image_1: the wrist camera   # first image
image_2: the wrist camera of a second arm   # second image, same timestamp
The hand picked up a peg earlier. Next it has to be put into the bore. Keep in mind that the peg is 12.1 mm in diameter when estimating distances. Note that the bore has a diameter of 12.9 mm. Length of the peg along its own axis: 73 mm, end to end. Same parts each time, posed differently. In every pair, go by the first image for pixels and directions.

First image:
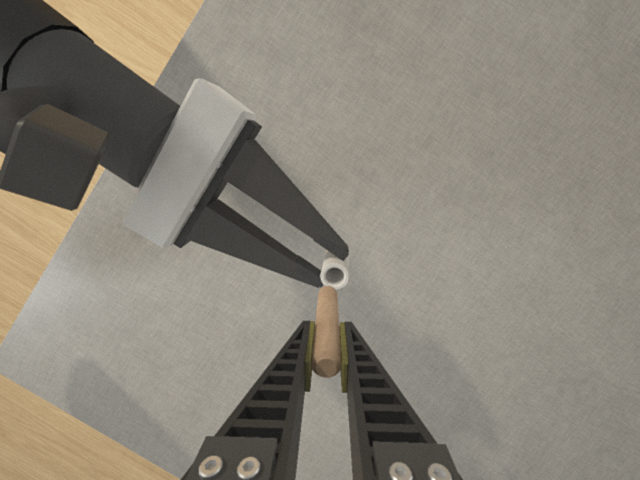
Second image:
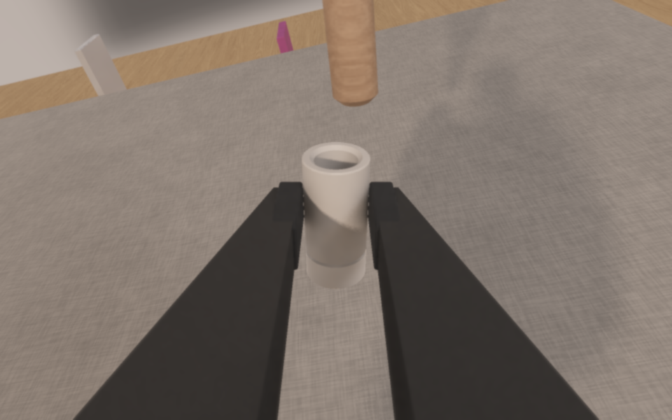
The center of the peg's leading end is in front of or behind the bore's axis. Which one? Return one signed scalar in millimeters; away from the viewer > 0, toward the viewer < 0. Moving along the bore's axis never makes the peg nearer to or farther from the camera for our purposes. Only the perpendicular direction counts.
4.3
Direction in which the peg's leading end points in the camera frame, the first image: [0.02, -0.21, 0.98]

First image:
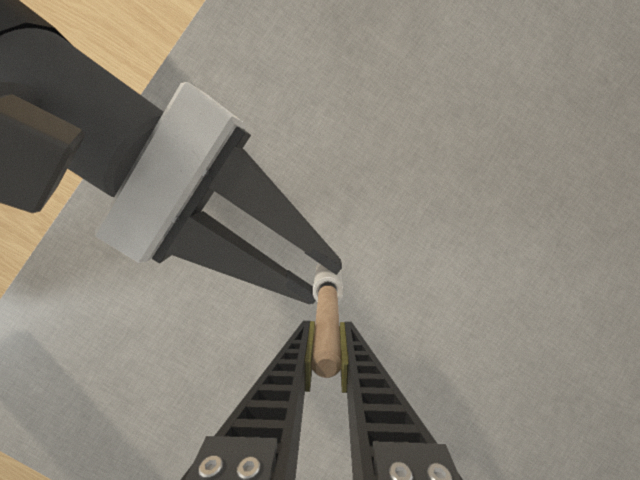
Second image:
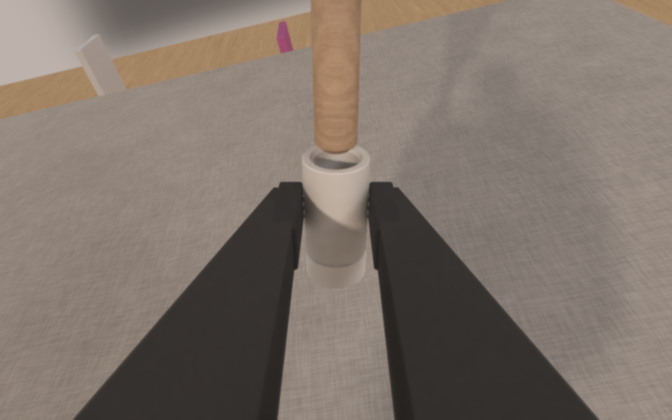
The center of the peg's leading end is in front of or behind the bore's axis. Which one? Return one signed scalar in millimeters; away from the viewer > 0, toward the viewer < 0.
0.0
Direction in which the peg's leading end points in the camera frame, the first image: [0.02, -0.21, 0.98]

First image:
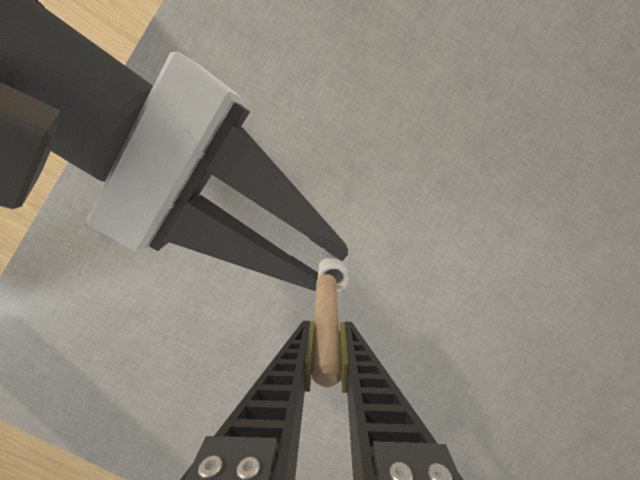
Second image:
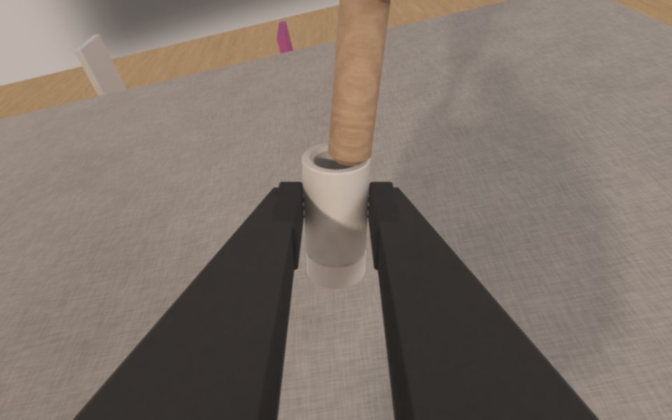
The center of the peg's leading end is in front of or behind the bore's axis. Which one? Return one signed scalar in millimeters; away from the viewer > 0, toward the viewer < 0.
1.0
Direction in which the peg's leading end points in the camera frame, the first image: [0.01, -0.40, 0.91]

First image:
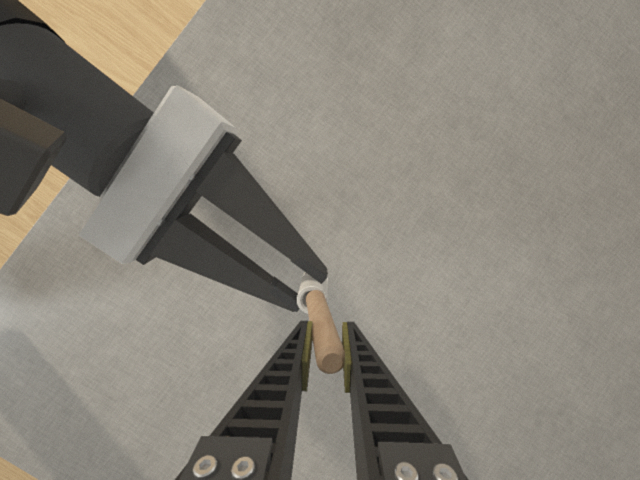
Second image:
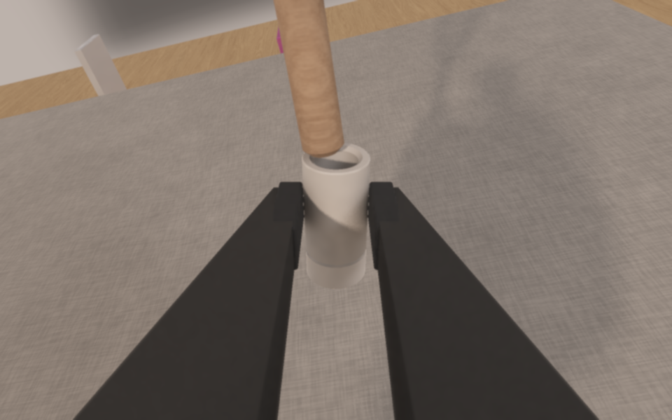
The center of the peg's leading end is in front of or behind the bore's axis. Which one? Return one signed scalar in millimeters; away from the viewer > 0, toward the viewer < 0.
-2.8
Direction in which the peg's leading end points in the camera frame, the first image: [-0.12, -0.15, 0.98]

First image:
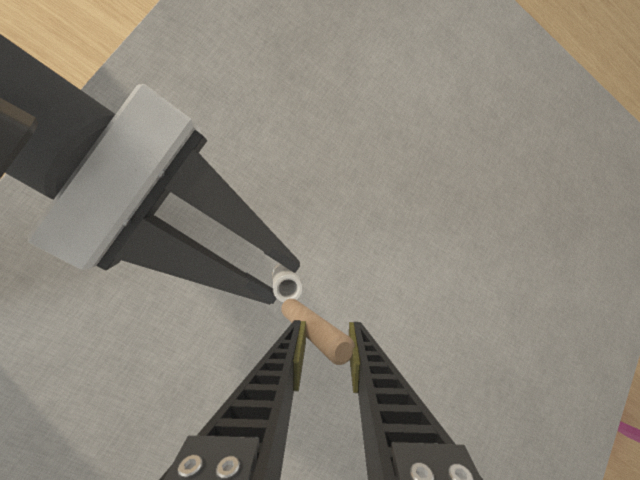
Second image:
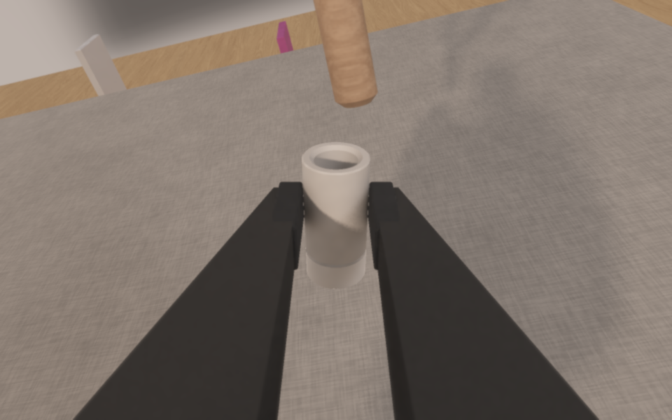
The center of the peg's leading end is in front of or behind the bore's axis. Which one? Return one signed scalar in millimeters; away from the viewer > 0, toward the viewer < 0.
7.3
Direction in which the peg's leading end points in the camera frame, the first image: [-0.40, -0.03, 0.91]
